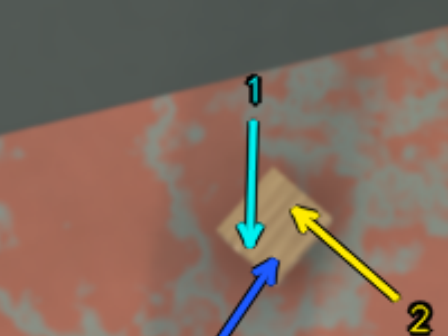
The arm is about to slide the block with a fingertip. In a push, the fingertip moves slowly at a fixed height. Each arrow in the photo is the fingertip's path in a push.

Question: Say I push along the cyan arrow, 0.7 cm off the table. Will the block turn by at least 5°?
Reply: Yes
